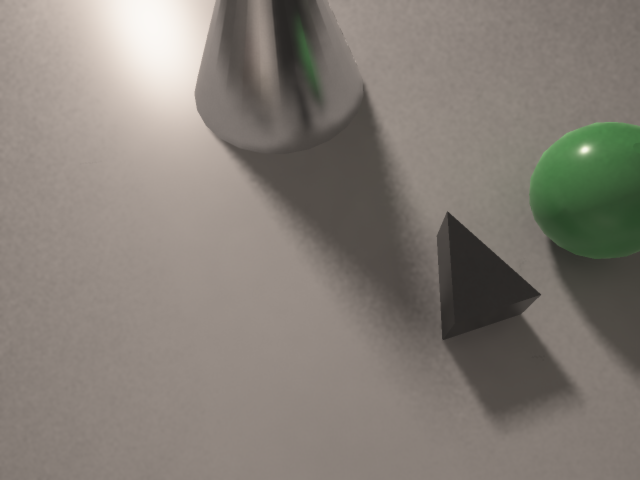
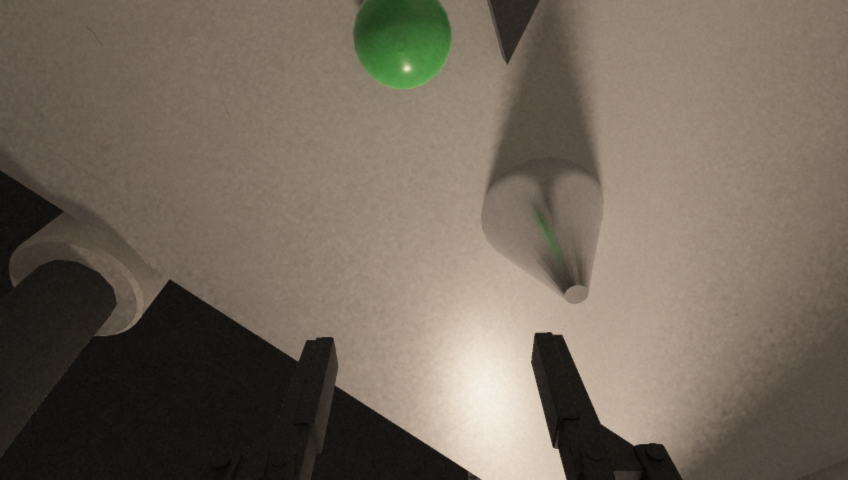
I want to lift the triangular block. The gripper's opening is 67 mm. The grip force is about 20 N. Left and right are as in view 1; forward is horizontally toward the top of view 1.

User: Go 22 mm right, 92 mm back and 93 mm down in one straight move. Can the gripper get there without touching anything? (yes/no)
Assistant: yes
